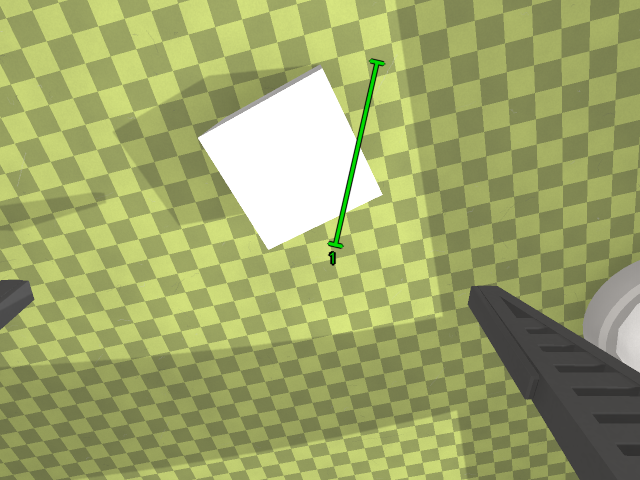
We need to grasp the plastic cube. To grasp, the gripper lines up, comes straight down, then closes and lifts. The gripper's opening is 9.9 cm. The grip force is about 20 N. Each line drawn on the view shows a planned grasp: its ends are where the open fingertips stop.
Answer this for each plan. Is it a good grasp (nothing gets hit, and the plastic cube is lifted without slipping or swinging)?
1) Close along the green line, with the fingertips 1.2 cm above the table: No.
